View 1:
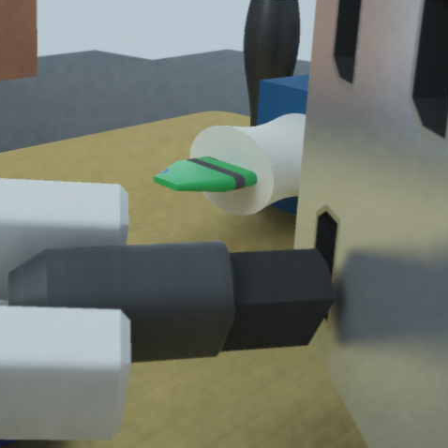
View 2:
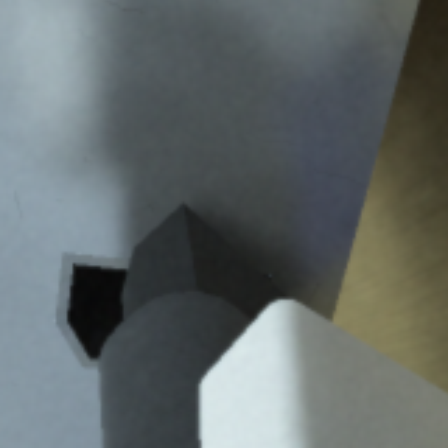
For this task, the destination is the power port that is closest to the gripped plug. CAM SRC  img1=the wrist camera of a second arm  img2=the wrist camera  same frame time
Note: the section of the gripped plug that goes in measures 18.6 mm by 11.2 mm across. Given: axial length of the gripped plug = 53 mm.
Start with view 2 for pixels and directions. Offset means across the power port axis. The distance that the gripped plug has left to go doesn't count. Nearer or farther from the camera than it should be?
nearer

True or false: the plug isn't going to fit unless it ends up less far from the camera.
False

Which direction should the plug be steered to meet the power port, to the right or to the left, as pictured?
It should be steered to the left.

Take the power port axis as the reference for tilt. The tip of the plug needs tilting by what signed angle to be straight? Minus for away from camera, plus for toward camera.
+3°

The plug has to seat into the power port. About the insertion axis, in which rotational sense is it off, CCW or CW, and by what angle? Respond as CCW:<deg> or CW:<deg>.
CW:37

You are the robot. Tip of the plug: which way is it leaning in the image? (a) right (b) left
b

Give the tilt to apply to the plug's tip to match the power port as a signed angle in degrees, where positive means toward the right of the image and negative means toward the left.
+2°
